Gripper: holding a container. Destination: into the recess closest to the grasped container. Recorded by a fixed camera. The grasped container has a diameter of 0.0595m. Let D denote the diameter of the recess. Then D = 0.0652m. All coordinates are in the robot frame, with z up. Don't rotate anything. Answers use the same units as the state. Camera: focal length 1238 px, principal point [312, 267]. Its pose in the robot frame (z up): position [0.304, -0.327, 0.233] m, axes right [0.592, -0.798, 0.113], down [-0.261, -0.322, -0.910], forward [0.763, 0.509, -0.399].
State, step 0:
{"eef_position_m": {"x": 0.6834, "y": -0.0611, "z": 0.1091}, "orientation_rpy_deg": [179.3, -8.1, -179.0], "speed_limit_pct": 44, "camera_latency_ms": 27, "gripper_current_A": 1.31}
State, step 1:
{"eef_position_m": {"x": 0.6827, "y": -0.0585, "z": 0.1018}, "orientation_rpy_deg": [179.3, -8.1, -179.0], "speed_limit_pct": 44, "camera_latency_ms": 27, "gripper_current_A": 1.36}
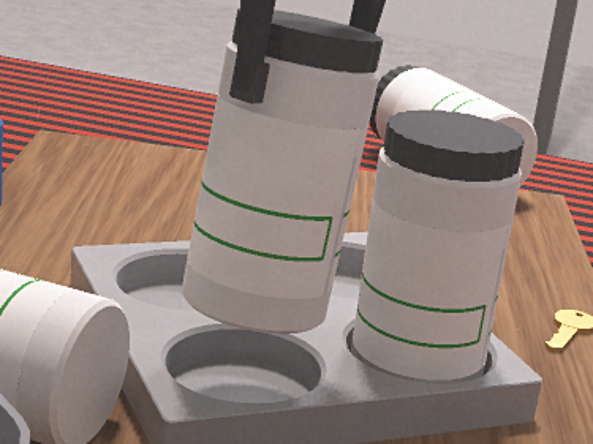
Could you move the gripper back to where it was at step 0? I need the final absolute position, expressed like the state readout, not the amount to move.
{"x": 0.6834, "y": -0.0611, "z": 0.1091}
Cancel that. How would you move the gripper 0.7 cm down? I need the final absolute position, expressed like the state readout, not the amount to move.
{"x": 0.6827, "y": -0.0585, "z": 0.0948}
